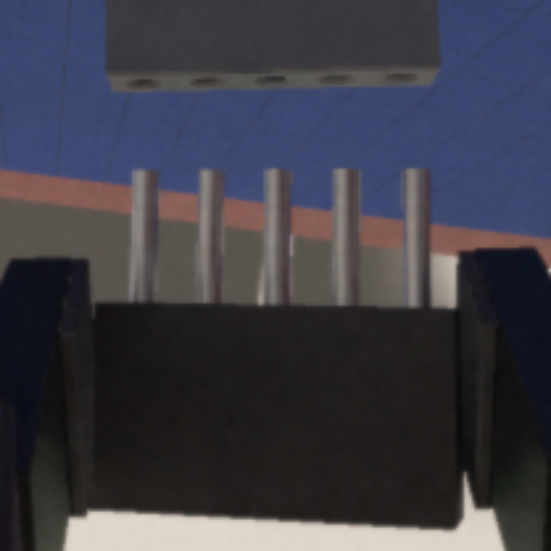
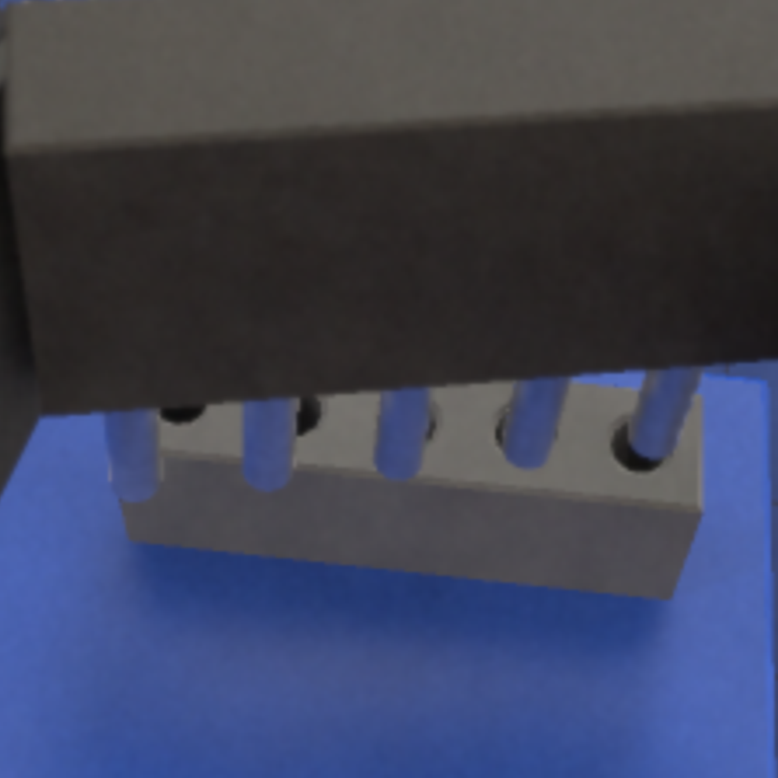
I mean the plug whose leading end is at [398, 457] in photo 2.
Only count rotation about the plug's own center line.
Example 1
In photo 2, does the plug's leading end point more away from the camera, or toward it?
away

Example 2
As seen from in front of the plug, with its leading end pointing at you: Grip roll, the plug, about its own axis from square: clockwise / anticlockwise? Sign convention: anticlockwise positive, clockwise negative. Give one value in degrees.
-13

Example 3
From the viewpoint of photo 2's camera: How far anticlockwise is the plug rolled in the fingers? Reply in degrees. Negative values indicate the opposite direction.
13
